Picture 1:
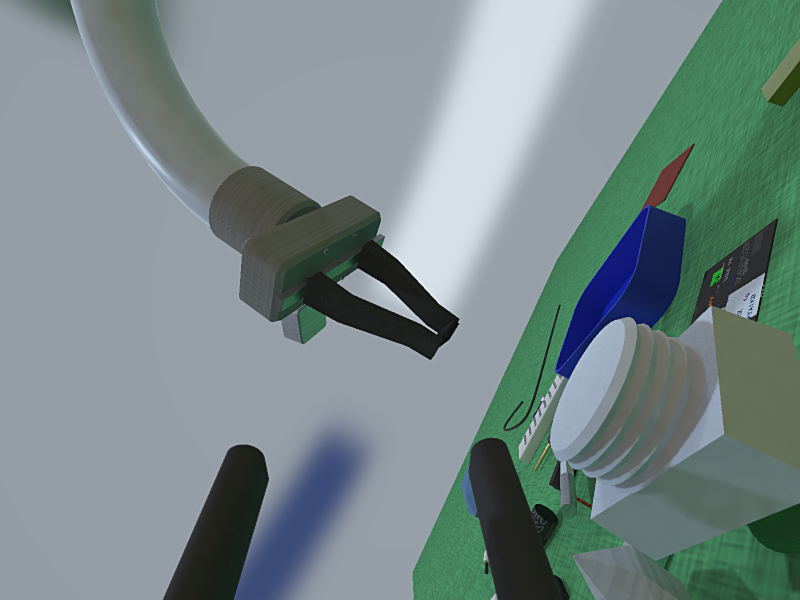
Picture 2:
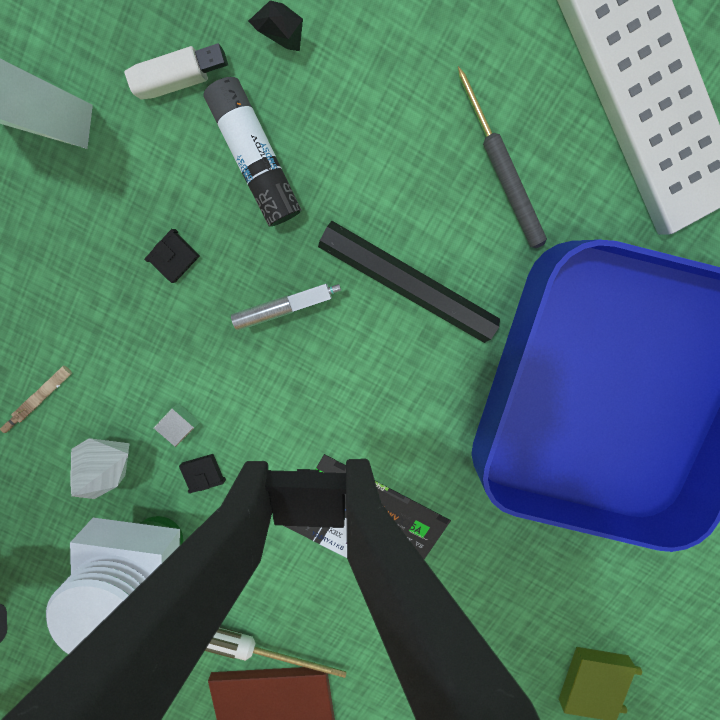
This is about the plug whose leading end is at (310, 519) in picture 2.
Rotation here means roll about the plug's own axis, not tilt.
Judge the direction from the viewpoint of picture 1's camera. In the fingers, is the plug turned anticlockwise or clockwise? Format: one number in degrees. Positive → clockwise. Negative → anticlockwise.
-4

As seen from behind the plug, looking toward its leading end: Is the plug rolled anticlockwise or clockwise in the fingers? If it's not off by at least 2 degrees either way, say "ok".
clockwise

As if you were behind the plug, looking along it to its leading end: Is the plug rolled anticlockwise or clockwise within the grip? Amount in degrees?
4 degrees clockwise
